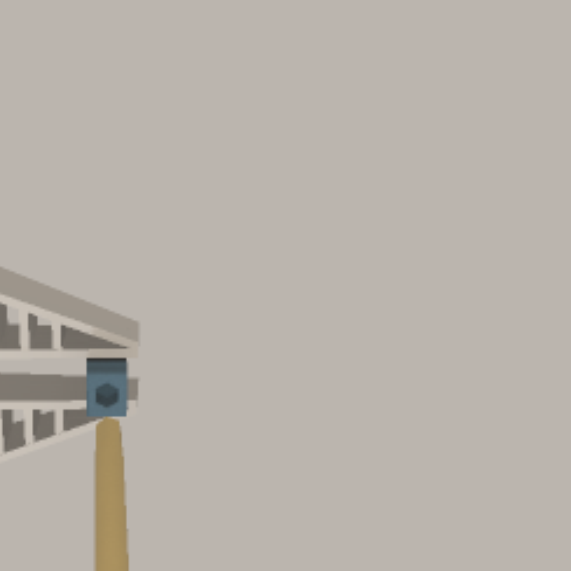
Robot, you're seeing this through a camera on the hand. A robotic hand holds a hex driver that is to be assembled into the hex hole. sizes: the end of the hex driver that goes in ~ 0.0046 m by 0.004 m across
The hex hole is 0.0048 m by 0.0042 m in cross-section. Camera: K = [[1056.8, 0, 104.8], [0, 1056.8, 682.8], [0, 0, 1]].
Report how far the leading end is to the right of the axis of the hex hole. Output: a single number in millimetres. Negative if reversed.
0.4
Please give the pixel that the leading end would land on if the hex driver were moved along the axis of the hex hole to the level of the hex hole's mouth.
(108, 388)
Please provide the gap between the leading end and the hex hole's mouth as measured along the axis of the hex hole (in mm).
19.6
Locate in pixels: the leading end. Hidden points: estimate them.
(108, 428)
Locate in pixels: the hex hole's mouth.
(106, 395)
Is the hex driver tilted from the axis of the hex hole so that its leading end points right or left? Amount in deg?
0°
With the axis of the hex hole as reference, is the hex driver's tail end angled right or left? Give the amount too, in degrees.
0°
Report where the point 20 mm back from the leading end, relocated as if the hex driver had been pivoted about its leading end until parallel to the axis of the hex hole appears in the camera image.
(108, 477)
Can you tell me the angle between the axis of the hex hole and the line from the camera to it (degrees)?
20
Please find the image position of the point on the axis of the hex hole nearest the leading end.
(106, 436)
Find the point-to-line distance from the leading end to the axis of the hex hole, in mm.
1.5
